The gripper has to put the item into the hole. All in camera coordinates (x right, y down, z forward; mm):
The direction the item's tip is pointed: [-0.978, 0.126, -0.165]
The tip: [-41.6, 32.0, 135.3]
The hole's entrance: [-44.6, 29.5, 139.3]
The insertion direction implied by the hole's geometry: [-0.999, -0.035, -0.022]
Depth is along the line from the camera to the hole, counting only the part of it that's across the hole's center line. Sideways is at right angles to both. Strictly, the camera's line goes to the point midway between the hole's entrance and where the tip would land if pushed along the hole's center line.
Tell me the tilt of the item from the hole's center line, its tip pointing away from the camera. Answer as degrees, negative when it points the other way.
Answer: -6
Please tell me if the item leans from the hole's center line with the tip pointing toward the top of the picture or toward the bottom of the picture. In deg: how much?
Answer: 11° down
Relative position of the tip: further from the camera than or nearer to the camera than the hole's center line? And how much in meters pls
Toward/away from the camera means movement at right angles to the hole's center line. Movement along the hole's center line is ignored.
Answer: 0.0034 m nearer
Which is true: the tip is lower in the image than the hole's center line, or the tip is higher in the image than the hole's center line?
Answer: lower
